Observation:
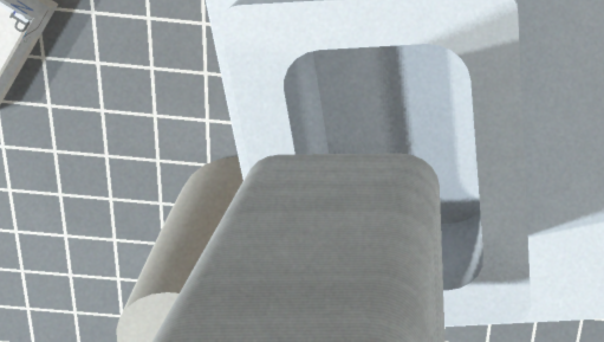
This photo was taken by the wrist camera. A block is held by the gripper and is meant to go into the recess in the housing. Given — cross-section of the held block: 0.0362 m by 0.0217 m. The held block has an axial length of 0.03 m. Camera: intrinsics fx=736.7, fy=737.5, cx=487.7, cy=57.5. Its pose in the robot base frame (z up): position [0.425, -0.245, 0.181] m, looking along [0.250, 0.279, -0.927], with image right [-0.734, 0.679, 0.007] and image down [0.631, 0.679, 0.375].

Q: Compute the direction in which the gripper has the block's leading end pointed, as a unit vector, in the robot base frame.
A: [0.00, 0.00, -1.00]
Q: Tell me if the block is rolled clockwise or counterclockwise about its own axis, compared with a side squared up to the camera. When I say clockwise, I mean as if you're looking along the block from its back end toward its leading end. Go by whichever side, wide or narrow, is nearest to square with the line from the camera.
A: counterclockwise
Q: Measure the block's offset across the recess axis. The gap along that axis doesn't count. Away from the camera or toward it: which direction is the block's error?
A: Away from the camera.
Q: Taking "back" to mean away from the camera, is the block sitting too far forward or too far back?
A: too far back
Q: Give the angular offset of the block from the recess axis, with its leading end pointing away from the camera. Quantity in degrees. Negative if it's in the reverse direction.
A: 0
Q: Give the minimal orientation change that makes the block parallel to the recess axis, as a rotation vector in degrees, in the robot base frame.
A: [0, 0, 0]
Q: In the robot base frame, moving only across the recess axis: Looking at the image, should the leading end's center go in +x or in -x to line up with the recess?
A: -x
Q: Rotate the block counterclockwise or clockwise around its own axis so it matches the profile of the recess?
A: counterclockwise
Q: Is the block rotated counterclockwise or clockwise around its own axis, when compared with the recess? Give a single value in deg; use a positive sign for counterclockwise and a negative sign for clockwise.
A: -3
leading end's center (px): (352, 286)
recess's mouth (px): (388, 178)
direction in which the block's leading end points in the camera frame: [-0.01, -0.37, 0.93]
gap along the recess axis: 16.5 mm
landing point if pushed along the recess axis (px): (371, 208)
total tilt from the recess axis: 0°
